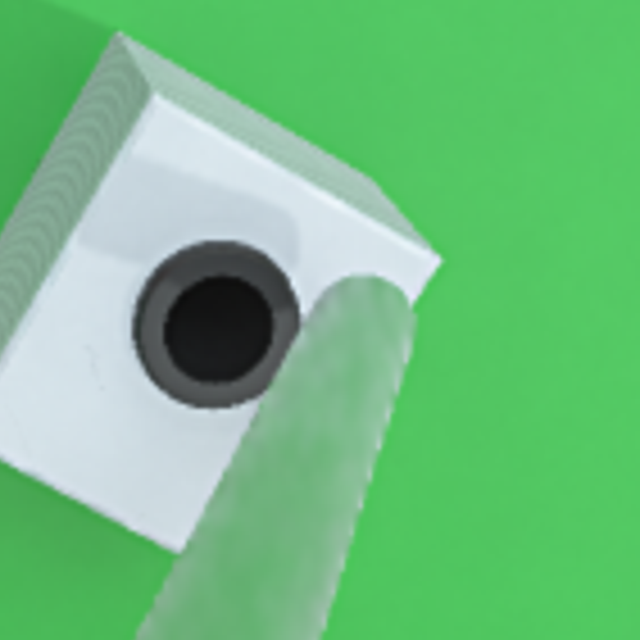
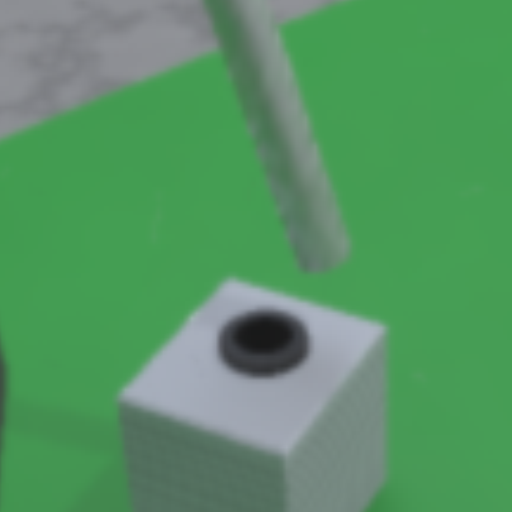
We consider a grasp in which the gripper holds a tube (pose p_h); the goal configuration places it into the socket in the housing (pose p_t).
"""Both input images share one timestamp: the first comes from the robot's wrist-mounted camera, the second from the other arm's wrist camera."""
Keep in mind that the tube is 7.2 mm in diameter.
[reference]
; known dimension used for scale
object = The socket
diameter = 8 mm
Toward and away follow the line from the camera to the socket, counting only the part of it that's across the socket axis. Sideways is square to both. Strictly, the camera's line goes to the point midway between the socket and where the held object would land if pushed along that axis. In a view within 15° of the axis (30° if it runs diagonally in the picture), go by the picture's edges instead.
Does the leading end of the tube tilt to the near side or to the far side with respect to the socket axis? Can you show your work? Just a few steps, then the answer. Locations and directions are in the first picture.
Leading end at [361, 328]
50 mm back along its center line: [282, 517]
If it were straight, that would be at [545, 595]
The difference has a component of 185.2 px to the near side
At about 18.46 px/mm, that's 185.2 / 18.46 = 10.0 mm
Its rear end leans asin(10.0 / 50) = 12° that way, so its leading end points to the far side
Answer: far side
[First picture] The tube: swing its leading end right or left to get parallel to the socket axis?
left
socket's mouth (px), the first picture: [218, 330]
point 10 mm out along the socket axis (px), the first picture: [237, 369]
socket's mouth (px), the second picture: [263, 335]
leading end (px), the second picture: [324, 256]
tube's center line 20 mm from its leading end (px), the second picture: [277, 120]
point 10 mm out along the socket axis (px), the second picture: [259, 272]
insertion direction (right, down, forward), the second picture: [0.04, 0.78, 0.63]
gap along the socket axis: 10.0 mm
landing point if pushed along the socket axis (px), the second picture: [326, 319]
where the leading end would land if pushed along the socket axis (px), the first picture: [335, 290]
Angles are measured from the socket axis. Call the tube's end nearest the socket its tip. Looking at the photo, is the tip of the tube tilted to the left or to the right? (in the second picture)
To the right.
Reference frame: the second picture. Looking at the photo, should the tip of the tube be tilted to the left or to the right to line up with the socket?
To the left.
